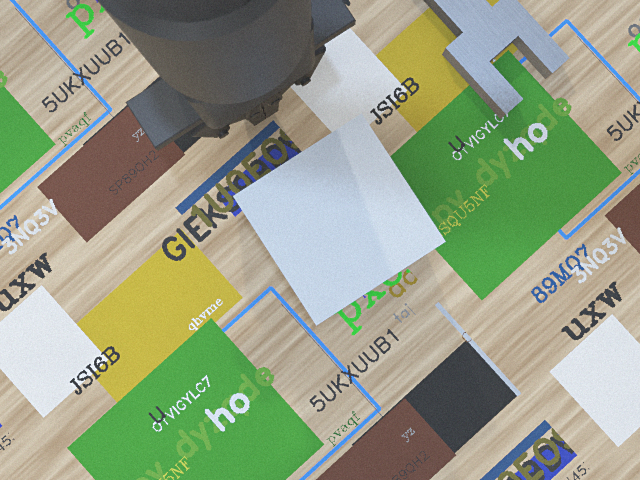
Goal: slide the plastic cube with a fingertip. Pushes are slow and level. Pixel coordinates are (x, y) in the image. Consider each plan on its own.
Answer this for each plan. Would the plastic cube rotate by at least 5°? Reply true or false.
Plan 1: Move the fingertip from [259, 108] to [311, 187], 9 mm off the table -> false
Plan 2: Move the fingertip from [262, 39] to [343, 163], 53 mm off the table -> true
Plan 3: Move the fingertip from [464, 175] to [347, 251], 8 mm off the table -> true
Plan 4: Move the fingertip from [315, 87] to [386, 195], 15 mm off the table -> true
